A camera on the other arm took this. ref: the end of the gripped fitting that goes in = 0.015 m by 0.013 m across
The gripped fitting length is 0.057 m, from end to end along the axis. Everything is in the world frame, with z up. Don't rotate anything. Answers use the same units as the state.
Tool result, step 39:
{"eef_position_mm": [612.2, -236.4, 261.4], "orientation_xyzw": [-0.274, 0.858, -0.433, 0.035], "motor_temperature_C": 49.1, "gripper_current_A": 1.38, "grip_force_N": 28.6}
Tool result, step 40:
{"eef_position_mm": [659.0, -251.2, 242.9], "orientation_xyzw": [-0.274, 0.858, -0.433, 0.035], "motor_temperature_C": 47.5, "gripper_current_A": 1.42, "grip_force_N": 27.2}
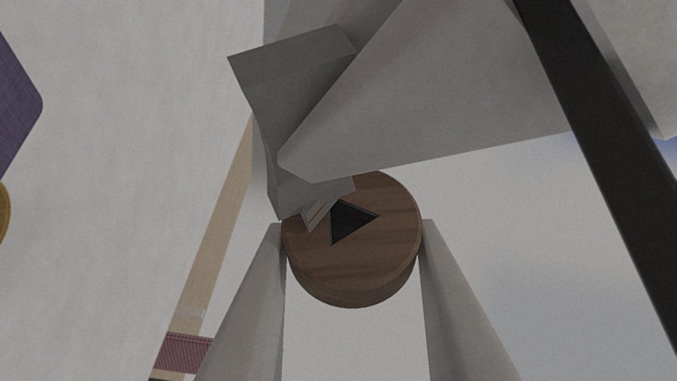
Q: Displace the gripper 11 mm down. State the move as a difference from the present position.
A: [0.0, 0.0, -11.0]
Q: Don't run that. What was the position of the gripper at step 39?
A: [612.2, -236.4, 261.4]
